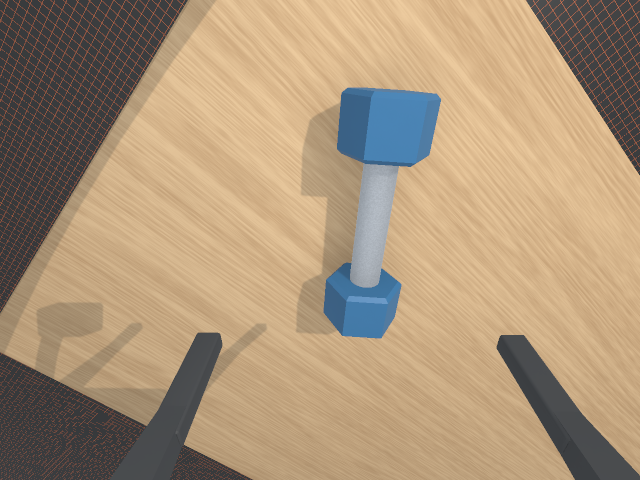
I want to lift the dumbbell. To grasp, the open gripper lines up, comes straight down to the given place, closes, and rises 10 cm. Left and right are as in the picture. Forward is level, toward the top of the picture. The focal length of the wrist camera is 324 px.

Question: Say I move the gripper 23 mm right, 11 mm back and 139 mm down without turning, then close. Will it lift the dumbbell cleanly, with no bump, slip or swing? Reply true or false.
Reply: true

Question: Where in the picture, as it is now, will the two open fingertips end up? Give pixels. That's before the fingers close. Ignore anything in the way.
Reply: (306, 218) and (440, 218)

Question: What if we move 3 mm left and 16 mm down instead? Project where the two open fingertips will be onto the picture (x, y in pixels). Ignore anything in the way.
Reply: (226, 310) and (471, 312)

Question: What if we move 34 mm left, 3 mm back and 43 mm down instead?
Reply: (181, 279) and (385, 279)

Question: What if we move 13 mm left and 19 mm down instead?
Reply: (204, 306) and (444, 307)

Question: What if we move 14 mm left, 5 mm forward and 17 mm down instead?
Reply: (199, 299) and (446, 300)
